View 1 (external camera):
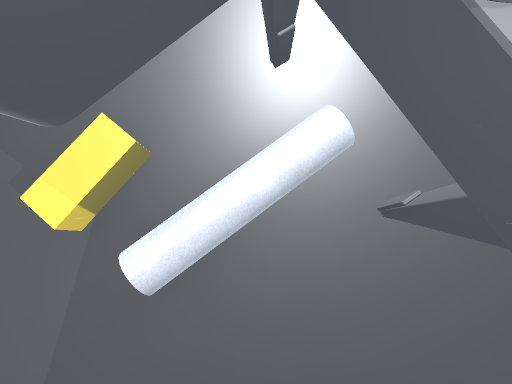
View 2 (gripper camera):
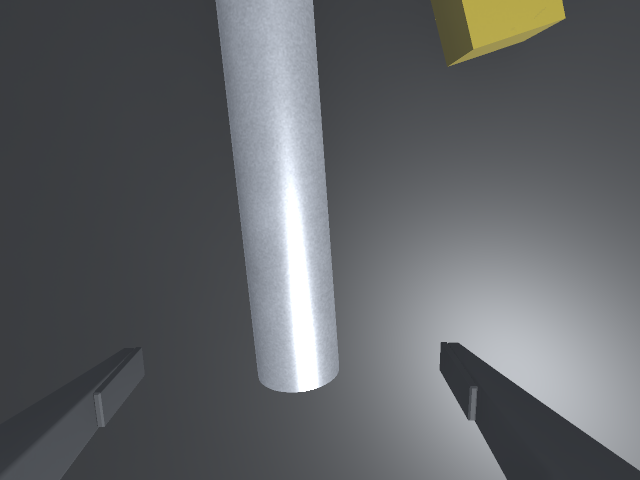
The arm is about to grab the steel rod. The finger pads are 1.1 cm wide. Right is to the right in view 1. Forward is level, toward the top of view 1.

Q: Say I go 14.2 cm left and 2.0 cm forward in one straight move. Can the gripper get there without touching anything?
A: No
